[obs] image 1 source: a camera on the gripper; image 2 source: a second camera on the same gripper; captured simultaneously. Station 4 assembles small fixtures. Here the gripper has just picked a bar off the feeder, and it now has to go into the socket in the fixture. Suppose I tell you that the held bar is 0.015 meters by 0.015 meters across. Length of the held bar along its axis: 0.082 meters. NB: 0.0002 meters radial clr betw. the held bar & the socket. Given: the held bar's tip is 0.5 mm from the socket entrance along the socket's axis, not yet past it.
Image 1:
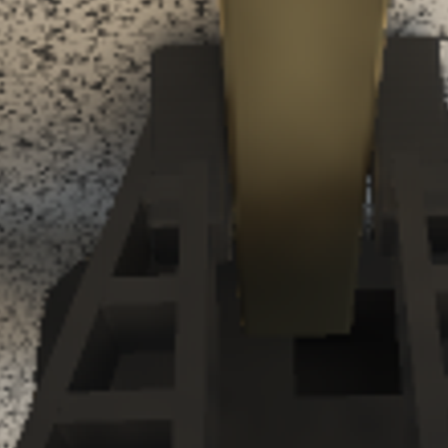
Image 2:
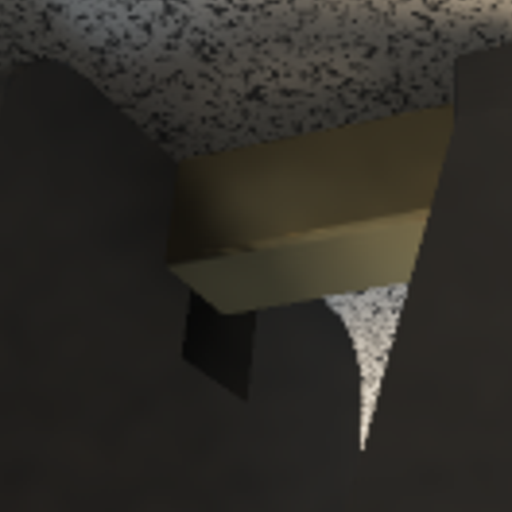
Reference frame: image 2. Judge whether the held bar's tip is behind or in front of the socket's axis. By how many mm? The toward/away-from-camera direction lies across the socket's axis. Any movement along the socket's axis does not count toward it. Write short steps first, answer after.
Image 2: tip at (203, 237), socket at (222, 323)
Image 1: tip at (294, 285), socket at (349, 341)
Let g be the gap along the axis, d the offset away from image 2's camera, and s the offset downward in image 2
s ≈ -10.9 mm
In image 2 it looks -0.7 mm out along the axis: 0.87 g + 0.5 d + 0.02 s = -0.7
In image 1 it looks -7.9 mm across the axis (right is positive): 0.81 d + 0.59 s = -7.9
Solving: g = 0.5 mm, d = -1.8 mm
Answer: 1.8 mm in front

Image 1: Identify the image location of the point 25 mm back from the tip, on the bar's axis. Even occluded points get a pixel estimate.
(296, 197)

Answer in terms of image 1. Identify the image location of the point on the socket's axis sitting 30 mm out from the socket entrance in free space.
(352, 244)

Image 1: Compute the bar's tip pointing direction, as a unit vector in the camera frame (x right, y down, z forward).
[0.00, 0.54, 0.84]

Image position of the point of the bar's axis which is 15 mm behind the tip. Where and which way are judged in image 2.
(316, 216)

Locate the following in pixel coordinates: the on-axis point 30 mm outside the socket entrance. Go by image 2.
(448, 284)

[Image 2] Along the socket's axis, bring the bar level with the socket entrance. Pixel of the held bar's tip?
(200, 238)

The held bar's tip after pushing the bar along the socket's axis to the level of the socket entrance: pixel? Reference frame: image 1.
(294, 287)

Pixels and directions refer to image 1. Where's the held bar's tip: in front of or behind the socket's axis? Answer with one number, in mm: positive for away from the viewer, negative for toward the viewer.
8.2

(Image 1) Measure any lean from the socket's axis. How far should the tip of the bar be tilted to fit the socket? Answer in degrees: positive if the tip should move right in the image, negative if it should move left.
+2°

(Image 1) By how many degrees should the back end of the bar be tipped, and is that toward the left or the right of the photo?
2°, toward the left.
